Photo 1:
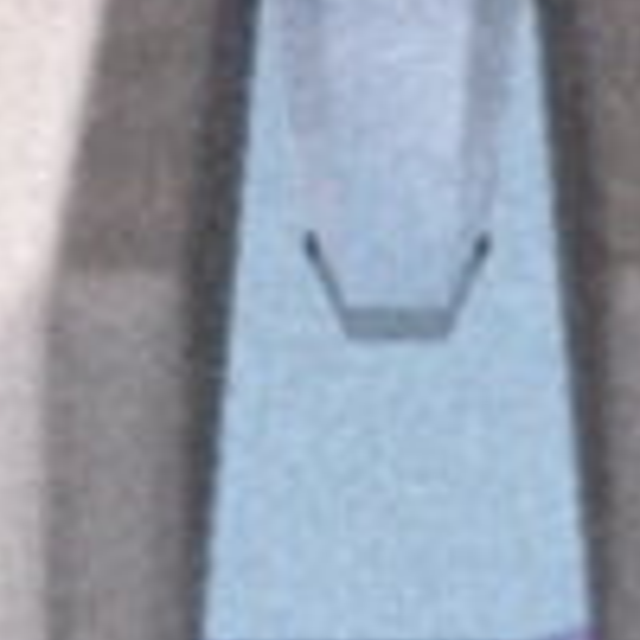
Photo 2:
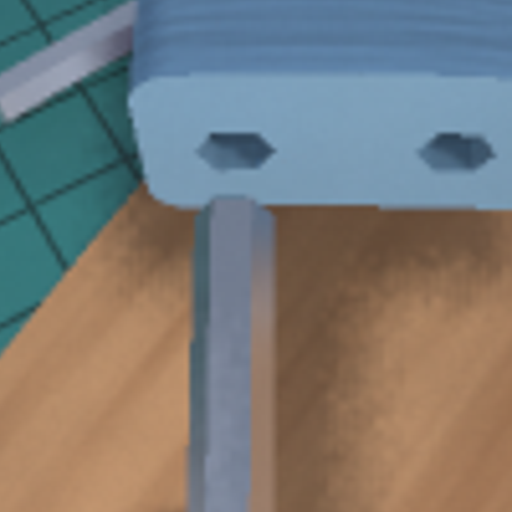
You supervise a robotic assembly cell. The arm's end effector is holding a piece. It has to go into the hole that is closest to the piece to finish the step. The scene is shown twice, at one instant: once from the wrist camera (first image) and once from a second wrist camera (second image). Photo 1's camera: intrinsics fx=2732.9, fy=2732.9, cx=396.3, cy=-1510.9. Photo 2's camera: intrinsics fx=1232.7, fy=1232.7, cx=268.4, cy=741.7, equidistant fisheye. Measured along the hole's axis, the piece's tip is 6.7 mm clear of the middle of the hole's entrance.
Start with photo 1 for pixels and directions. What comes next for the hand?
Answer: It's lined up and straight, so slide it straight in.
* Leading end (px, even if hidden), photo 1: (397, 212)
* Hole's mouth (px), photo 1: (397, 242)
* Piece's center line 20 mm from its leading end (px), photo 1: (397, 99)
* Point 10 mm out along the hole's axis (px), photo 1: (397, 196)
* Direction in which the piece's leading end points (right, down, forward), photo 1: [0.00, 0.66, 0.75]
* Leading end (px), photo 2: (233, 211)
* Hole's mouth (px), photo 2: (235, 151)
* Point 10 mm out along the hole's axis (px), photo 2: (233, 242)
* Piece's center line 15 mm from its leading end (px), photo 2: (231, 359)
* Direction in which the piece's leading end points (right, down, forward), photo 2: [0.00, -1.00, 0.10]
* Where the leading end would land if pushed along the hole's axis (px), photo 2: (235, 151)
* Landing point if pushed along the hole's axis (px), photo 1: (397, 242)
